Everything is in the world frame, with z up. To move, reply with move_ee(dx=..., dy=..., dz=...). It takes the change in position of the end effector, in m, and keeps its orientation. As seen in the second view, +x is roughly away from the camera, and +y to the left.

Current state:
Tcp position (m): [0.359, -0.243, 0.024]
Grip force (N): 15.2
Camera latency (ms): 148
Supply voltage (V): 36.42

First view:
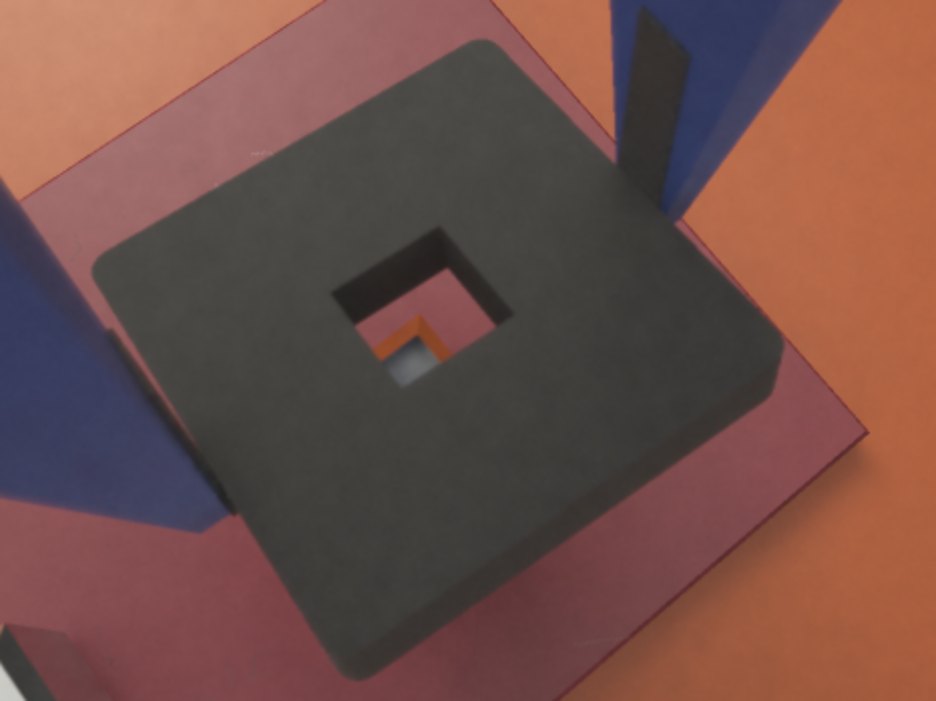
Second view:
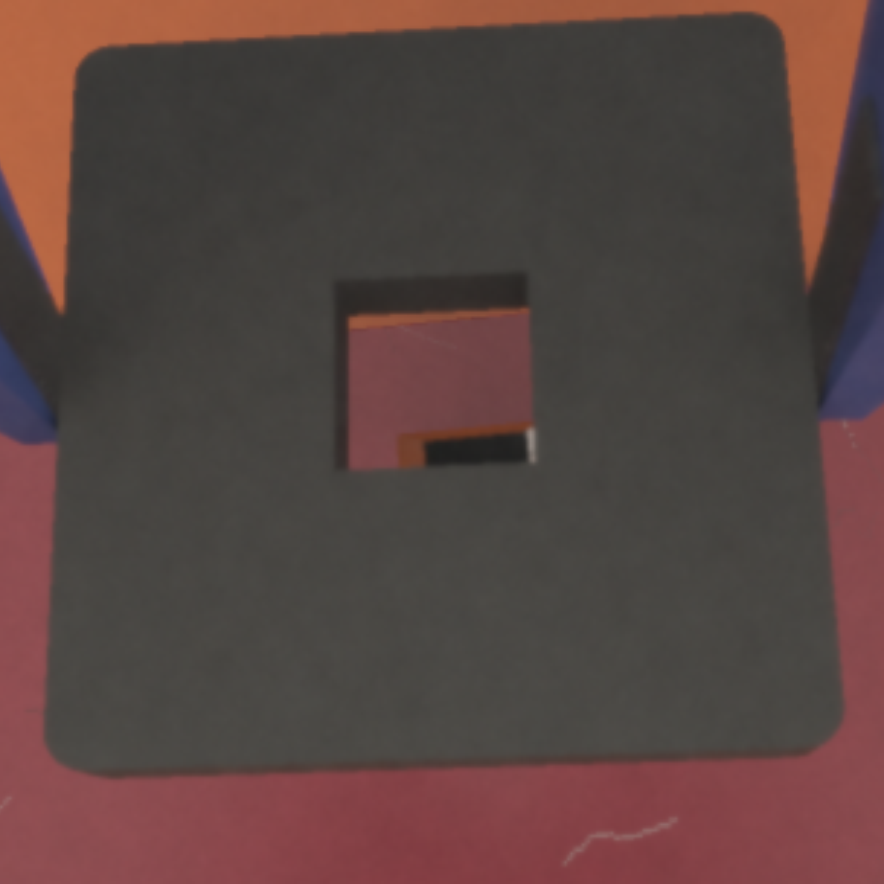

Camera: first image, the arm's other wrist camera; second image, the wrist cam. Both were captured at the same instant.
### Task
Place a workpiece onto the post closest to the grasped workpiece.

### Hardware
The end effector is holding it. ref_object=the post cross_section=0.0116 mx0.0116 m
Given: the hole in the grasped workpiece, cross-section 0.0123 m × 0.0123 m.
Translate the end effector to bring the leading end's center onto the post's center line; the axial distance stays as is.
move_ee(dx=0.000, dy=-0.002, dz=0.000)
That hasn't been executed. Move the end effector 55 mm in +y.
move_ee(dx=0.000, dy=0.055, dz=0.000)
